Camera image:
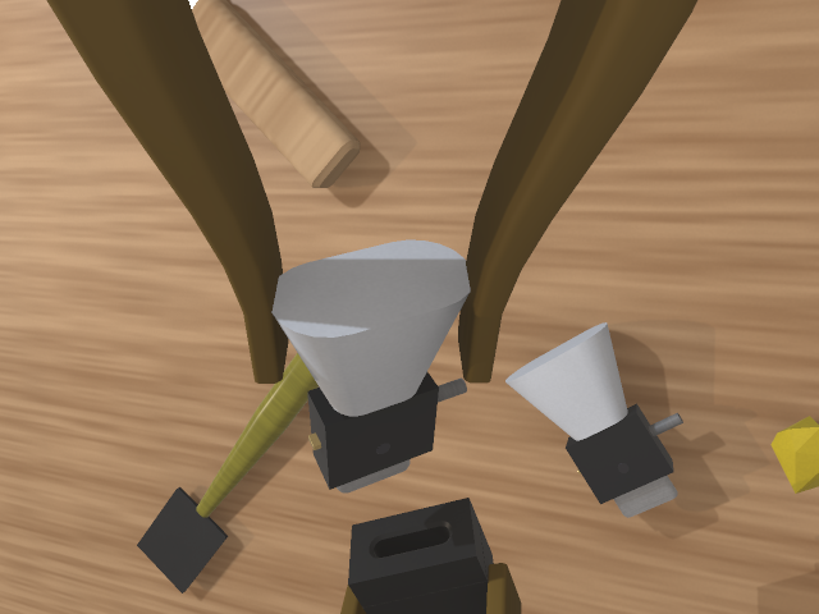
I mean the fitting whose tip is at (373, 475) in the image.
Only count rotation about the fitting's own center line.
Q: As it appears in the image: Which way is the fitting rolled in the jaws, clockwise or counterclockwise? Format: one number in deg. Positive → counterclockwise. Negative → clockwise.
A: 24
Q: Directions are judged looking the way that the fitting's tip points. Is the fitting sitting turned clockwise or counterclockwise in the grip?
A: Counterclockwise
